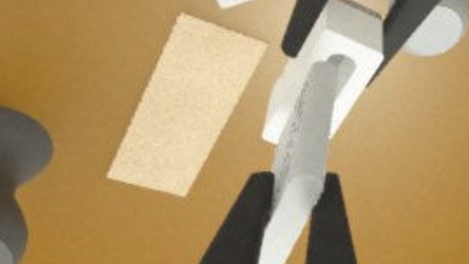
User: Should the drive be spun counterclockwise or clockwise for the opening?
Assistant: Clockwise

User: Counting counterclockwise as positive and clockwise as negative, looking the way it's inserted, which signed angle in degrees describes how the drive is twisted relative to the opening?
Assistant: 5°

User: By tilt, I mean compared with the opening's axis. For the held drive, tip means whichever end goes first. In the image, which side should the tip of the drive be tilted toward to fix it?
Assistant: Left

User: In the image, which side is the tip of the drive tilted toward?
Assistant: Right

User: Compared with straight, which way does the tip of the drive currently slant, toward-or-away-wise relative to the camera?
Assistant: Away from the camera

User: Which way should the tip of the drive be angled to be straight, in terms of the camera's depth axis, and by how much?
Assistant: Toward the camera, 2°

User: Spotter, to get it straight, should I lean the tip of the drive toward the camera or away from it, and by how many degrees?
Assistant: Toward the camera, 2°

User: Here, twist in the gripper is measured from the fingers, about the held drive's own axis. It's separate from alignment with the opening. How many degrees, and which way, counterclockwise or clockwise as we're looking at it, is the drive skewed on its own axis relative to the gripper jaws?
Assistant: 22 degrees clockwise

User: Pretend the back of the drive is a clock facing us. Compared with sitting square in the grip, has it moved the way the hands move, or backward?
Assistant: It has moved the way the hands move, 22°.

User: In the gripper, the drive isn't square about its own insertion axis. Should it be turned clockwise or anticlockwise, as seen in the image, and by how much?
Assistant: anticlockwise, 22°

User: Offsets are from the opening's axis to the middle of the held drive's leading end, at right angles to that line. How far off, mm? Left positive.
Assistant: 4 mm

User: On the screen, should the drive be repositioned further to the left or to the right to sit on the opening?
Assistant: It should be repositioned further to the right.

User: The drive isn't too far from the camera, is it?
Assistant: No, it isn't.

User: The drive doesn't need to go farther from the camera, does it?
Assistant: Yes, it does.
